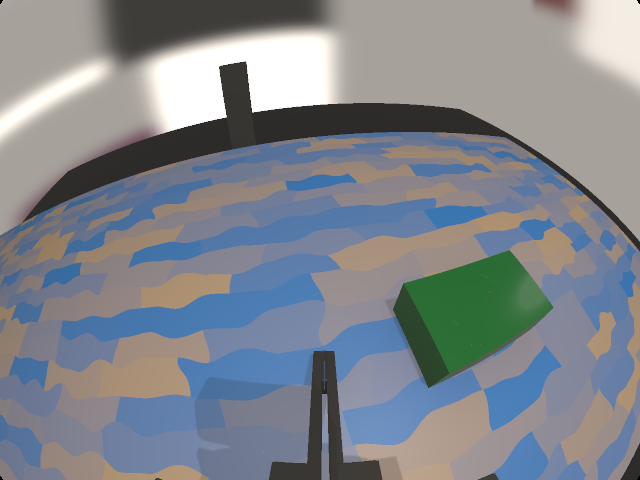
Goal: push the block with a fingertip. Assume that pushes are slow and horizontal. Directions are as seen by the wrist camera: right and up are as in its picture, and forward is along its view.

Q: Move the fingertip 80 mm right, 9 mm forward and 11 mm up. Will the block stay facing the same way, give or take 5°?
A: Yes
